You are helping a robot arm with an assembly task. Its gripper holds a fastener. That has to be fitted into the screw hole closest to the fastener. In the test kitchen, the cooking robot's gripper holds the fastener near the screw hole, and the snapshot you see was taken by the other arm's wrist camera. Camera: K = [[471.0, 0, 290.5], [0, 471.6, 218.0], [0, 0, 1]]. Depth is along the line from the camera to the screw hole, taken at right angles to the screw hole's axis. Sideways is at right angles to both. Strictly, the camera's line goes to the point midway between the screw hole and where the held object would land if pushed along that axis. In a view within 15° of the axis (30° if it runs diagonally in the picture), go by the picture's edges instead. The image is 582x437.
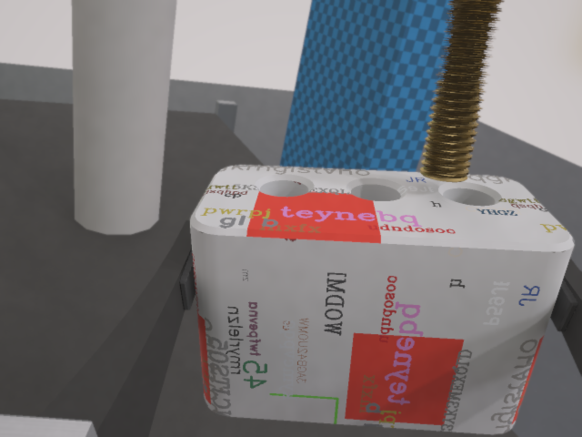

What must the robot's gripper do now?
Swing the fastener's rear end 6° toward the camera, pivoting on its leading end. Shift the fastener 7.0 mm right and 2.8 mm away from the camera. Then slide it straight in.
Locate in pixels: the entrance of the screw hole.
(469, 193)
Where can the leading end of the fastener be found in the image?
(443, 176)
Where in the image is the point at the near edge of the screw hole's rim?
(468, 202)
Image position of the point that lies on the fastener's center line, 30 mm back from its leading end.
(466, 49)
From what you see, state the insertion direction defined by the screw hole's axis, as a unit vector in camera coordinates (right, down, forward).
[-0.02, 0.89, 0.45]
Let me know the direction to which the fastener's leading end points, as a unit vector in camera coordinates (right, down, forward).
[-0.06, 0.93, 0.36]
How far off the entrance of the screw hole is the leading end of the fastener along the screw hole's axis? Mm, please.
4.6 mm
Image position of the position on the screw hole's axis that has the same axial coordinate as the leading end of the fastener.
(473, 176)
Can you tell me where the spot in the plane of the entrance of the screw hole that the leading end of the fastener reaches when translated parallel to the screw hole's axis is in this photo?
(440, 192)
